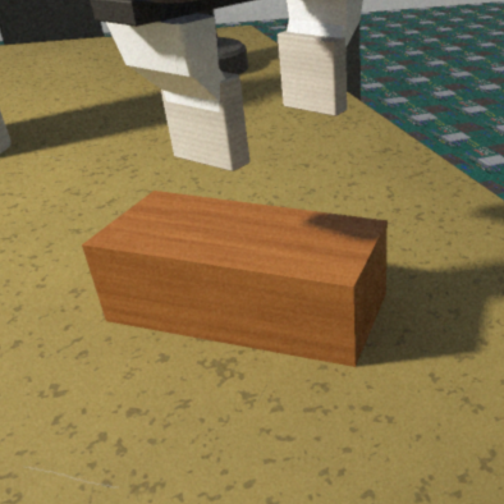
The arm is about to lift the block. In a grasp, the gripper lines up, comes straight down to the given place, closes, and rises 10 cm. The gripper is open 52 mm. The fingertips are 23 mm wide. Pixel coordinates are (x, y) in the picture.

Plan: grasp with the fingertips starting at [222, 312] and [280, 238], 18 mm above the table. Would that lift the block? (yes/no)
yes
